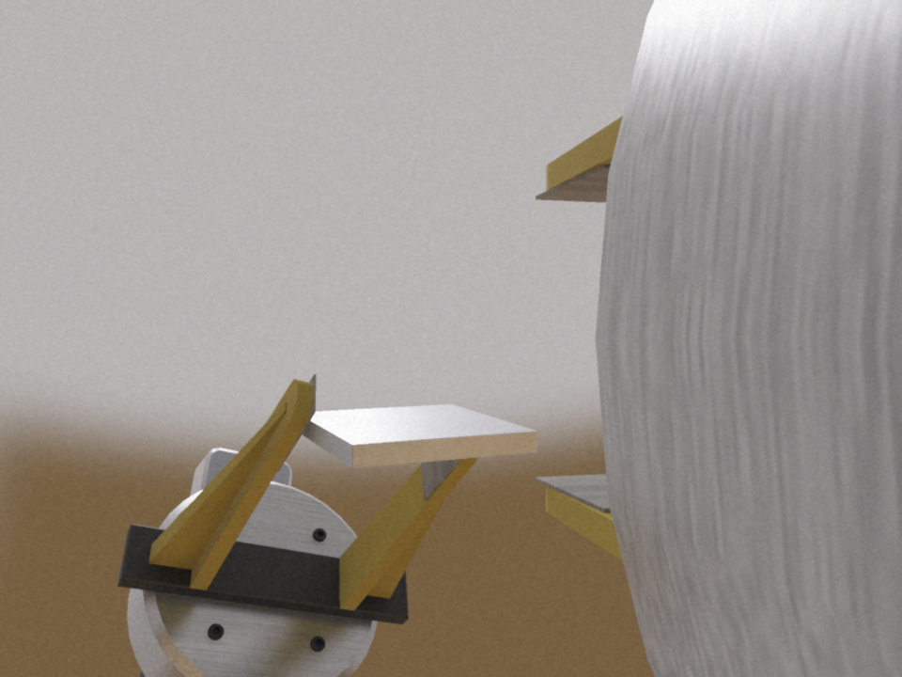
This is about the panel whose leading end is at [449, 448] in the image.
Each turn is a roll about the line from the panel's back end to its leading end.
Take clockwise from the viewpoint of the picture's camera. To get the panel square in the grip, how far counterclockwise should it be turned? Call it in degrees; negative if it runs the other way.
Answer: -16
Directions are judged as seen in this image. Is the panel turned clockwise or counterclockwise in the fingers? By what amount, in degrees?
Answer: Counterclockwise, 16 degrees
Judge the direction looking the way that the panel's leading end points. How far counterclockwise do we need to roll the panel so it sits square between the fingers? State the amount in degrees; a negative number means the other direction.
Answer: +16
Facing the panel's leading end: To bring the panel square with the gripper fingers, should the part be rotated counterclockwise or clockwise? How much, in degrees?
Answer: Clockwise, 16 degrees
